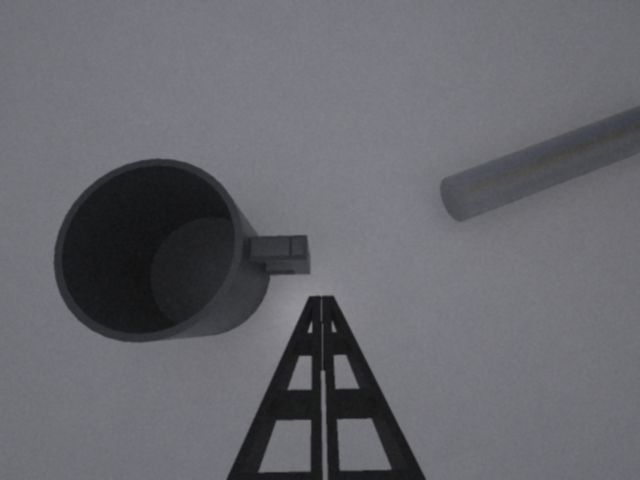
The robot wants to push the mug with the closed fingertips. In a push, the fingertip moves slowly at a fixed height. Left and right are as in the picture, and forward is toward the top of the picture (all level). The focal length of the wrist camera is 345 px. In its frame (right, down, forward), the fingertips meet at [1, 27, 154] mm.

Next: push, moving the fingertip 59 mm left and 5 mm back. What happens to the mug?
It slides, and turns clockwise by about 20° (seen from above).

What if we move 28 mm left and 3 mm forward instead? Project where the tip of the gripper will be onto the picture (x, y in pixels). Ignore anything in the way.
[259, 293]

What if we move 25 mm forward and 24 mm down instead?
[321, 256]
